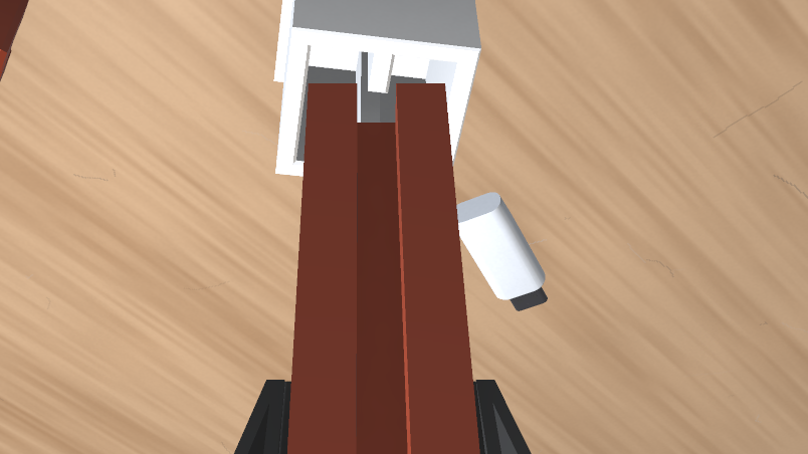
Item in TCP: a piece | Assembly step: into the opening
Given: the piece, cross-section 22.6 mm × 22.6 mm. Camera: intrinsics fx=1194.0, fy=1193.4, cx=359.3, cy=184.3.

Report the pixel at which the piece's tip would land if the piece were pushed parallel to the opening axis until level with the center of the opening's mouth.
(375, 105)

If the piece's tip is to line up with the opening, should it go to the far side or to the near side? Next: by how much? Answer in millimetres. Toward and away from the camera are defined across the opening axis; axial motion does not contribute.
2 mm to the far side

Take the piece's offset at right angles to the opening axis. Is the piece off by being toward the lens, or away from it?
Toward the lens, 2 mm.

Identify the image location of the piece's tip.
(376, 133)

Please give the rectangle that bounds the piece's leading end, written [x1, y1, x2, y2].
[316, 85, 436, 178]

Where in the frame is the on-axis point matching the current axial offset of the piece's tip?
(374, 143)

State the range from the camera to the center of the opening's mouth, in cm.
21.3 cm

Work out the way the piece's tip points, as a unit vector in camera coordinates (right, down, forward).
[0.00, -0.65, 0.76]

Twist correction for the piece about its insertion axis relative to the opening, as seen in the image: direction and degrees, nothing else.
clockwise 8°

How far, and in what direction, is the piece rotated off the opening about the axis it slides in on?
8 degrees counterclockwise

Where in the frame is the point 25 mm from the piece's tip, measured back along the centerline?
(377, 231)

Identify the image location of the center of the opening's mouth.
(374, 115)
